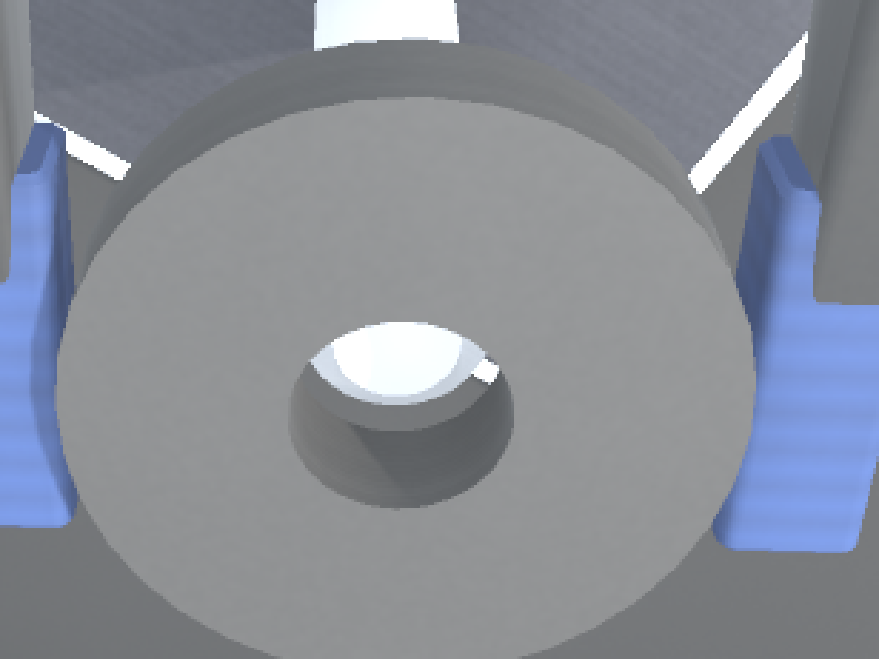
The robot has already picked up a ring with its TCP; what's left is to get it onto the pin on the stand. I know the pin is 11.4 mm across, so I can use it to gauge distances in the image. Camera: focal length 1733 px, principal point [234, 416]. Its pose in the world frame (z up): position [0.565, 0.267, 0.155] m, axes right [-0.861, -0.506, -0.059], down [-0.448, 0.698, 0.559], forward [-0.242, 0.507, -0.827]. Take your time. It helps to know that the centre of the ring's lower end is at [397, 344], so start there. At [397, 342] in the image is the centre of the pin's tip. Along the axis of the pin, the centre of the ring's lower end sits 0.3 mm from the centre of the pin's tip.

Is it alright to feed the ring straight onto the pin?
Yes. It's lined up and straight, so guide it straight on.
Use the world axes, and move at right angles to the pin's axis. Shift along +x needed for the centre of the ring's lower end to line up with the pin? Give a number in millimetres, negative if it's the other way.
0
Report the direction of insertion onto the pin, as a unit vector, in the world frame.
[0.00, 0.00, -1.00]
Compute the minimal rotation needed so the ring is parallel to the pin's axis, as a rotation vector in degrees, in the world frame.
[0, 0, 0]
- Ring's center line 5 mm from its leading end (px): [399, 392]
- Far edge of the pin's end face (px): [399, 395]
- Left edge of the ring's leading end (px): [77, 357]
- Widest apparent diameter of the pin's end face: 129 px
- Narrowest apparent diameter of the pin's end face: 109 px
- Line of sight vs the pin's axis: 32 degrees
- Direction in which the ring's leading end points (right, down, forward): [0.06, -0.56, 0.82]
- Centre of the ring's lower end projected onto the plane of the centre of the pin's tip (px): [397, 342]
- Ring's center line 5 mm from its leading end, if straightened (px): [399, 392]
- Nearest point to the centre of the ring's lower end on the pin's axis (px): [397, 344]
